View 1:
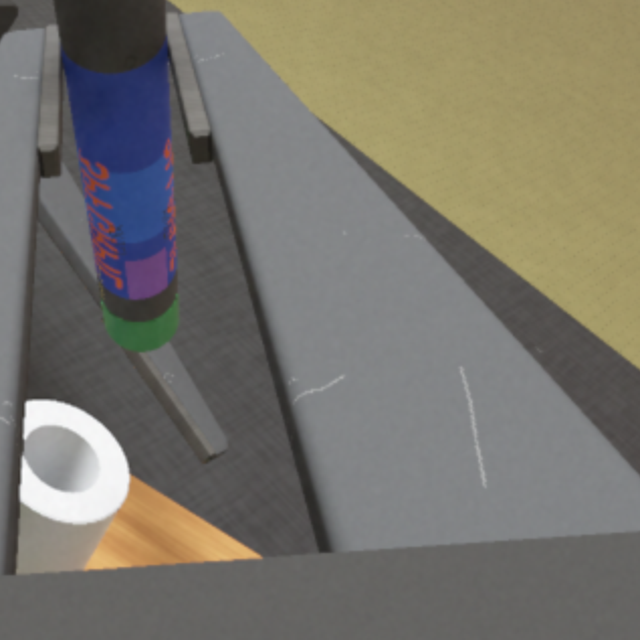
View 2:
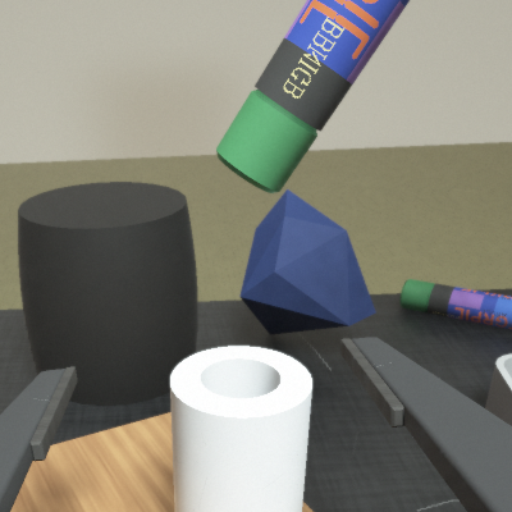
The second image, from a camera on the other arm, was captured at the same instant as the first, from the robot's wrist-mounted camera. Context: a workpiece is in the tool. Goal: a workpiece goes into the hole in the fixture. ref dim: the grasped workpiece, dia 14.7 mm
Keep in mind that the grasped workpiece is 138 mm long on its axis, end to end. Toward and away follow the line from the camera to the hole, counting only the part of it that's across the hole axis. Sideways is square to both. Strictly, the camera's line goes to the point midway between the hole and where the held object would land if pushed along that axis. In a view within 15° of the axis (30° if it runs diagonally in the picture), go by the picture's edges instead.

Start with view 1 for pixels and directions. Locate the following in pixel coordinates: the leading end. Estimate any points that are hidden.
(141,318)
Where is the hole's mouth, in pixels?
(61,457)
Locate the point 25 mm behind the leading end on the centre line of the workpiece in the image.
(135,256)
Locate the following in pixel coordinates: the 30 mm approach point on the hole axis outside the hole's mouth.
(111,362)
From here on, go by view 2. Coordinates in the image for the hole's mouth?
(240,377)
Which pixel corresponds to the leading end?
(245,174)
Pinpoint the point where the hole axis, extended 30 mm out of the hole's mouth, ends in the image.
(243,247)
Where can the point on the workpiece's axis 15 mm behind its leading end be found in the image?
(291,102)
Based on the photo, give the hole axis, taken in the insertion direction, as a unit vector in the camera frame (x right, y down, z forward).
[0.04, 0.87, 0.50]
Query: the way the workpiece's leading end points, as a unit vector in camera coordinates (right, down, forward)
[-0.51, 0.74, 0.43]
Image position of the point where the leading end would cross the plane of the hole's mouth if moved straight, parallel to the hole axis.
(240,374)
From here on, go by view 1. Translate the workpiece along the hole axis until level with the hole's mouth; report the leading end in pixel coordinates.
(65,463)
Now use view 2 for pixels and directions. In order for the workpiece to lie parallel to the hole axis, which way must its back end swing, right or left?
left
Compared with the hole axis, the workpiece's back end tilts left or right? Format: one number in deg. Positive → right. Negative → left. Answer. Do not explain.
32.7
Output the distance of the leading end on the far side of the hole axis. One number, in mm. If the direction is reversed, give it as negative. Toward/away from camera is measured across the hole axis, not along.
2
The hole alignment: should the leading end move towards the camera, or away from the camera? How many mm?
2 mm towards
